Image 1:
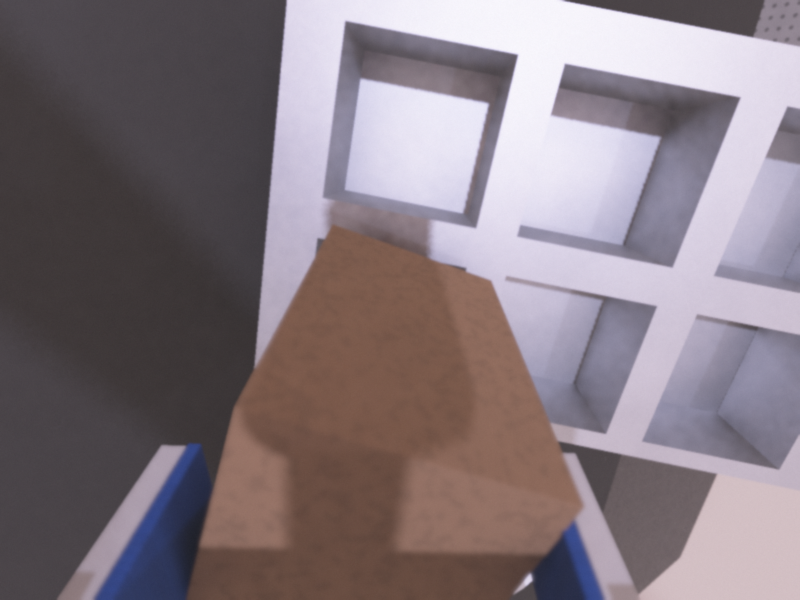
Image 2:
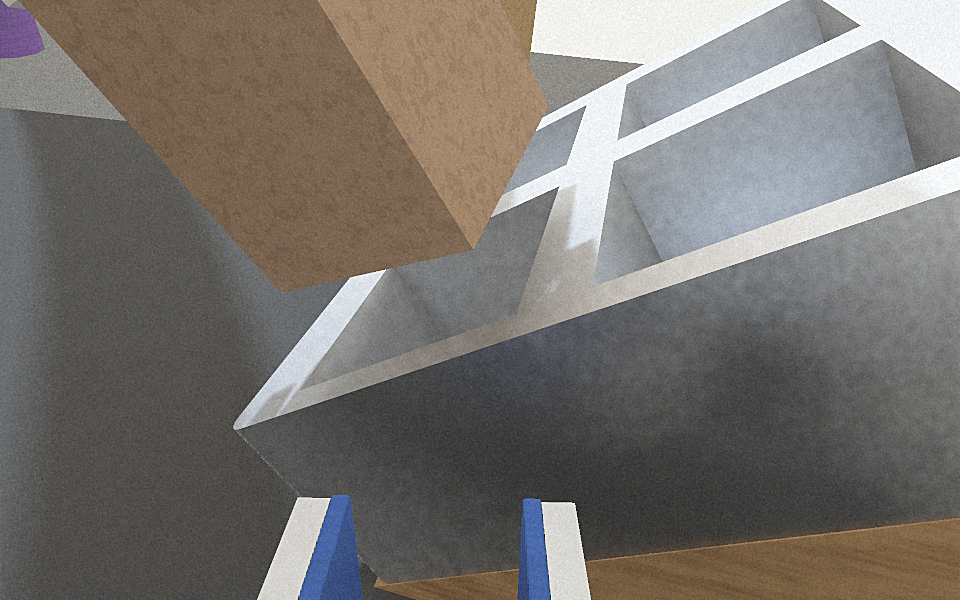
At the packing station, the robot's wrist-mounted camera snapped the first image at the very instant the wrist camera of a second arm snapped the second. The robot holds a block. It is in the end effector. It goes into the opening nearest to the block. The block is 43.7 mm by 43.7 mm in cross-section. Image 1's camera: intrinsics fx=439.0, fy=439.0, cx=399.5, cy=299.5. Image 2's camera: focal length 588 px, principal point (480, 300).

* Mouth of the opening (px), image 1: (379, 322)
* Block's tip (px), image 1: (385, 322)
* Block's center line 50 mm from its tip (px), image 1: (372, 461)
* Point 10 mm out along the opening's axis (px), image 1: (374, 334)
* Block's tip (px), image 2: (417, 198)
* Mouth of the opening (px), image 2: (437, 281)
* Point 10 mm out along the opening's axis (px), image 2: (408, 239)
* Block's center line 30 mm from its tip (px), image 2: (320, 49)
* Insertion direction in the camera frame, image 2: [0.51, 0.77, 0.38]
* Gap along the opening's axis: 14.7 mm
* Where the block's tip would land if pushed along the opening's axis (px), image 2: (458, 260)
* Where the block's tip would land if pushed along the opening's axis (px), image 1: (391, 305)
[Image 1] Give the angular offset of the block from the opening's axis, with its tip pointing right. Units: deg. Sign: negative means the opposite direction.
-6
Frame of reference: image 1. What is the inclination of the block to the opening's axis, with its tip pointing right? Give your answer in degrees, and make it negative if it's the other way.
-6
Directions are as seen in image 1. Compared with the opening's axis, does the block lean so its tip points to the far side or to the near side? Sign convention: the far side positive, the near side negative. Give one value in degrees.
-7
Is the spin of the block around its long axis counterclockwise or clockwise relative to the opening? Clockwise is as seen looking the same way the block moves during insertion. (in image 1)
Clockwise
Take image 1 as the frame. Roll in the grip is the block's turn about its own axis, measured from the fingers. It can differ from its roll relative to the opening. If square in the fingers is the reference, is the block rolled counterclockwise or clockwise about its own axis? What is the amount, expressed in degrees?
Clockwise, 20°
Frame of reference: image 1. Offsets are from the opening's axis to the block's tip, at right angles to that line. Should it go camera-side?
No.
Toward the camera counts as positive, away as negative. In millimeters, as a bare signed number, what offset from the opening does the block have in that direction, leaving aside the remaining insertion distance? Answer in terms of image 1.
6.7
